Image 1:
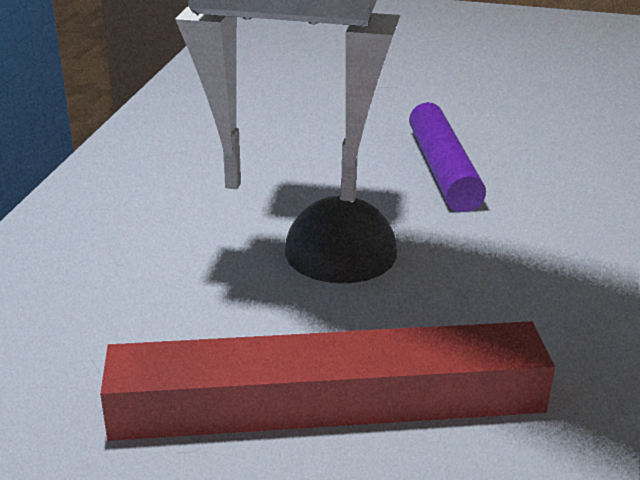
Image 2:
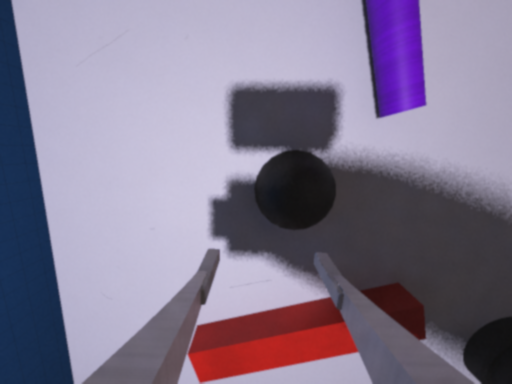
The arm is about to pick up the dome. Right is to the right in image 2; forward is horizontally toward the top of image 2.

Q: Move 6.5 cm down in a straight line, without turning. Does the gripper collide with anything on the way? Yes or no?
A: Yes
